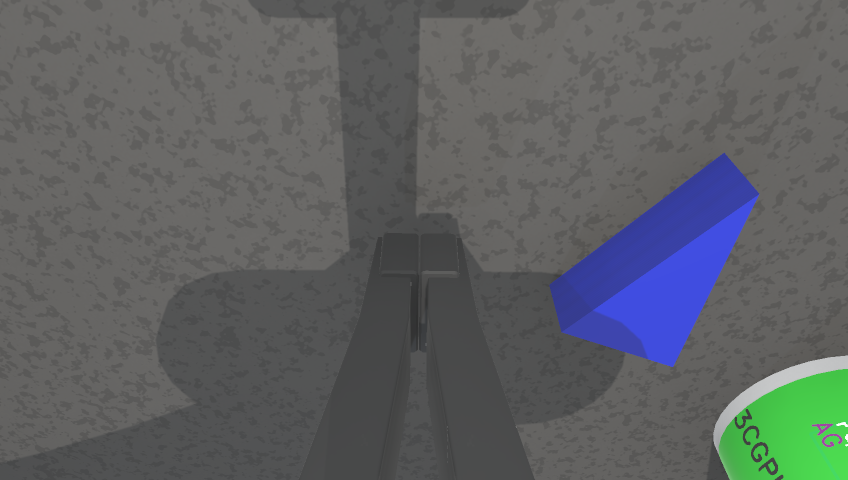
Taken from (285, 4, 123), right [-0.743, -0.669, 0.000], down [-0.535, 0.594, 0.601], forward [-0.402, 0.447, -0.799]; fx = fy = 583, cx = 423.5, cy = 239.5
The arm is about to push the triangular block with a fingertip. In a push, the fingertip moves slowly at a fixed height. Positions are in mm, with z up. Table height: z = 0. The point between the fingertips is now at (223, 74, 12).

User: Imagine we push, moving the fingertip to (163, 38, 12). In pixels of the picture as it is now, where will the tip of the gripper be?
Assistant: (681, 314)

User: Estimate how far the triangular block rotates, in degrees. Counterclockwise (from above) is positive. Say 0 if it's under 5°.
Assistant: 64

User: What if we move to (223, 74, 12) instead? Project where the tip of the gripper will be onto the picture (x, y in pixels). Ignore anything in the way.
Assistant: (419, 274)

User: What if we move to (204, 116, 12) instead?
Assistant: (372, 388)
